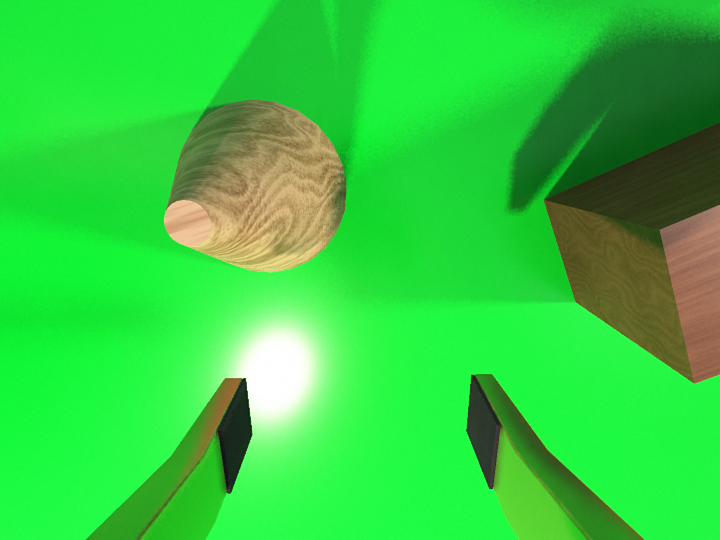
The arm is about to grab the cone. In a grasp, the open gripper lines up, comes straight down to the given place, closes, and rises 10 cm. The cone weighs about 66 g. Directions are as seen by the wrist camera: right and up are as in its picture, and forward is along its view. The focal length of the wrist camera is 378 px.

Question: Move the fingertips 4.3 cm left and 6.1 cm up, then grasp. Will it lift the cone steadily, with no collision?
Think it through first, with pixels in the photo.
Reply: Open fingertips: [100, 194] and [319, 191]
Their height above the table: 4.9 cm
Way in: clear.
The fingers overlap it by 2.4 cm from their tips.
Width at the pads: 2.9 cm
Once gripped, the pads press on it about 20° from head-on.
Weight: about 66 g
Center of mass: [248, 197], 0.4 cm horizontally from the middle of where it's gripped
The pads can hold that.
Answer: Yes

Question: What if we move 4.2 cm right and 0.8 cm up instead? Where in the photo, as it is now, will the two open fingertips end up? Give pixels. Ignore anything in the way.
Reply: [395, 378] and [613, 375]

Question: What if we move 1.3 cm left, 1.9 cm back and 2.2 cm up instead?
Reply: [168, 344] and [434, 340]

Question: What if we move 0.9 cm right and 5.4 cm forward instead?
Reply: [306, 361] and [452, 359]

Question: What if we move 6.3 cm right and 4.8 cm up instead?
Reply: [469, 240] and [686, 237]

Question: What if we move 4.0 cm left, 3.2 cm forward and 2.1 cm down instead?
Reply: [168, 432] and [337, 429]

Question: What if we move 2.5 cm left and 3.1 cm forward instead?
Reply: [207, 376] and [377, 373]

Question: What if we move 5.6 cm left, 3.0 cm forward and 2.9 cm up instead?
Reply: [121, 297] and [293, 295]
